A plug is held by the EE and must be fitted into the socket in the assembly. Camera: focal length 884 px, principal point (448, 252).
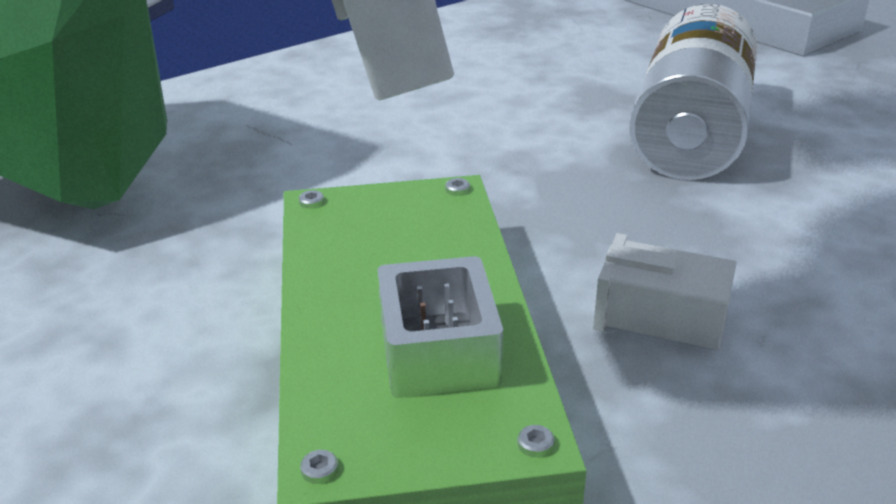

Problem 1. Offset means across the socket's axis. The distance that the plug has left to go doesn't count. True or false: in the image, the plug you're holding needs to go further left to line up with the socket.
False
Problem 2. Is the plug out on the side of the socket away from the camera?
Yes
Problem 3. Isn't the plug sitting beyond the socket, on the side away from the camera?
Yes
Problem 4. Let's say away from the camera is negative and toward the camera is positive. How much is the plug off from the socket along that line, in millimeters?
-10 mm
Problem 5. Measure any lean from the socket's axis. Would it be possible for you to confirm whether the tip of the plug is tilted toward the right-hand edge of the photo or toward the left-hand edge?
It is tilted toward the right-hand edge.
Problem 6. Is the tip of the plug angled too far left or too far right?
Too far right
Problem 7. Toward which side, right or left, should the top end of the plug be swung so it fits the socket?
right
